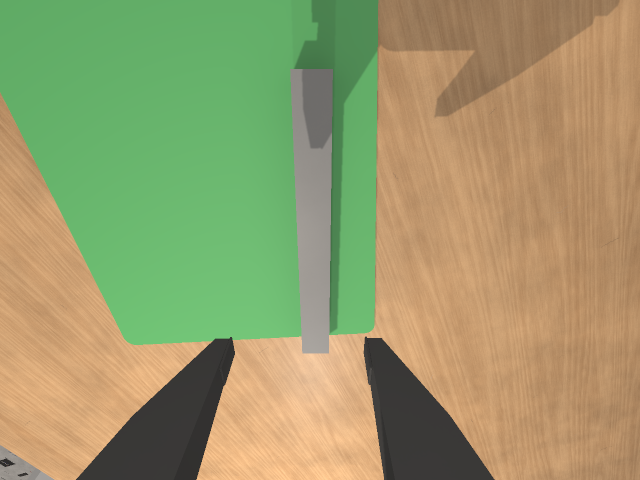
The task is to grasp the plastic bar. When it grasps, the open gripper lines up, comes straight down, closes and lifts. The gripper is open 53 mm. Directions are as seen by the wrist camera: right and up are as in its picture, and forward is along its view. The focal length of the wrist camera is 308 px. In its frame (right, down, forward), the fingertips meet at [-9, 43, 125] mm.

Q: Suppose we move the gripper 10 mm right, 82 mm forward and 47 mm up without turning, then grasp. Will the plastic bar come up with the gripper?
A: No.

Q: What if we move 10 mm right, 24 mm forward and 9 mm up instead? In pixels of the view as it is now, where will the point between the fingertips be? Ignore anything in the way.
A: [322, 308]

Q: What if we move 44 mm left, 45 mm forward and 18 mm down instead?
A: [224, 350]

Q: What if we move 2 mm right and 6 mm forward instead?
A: [304, 339]
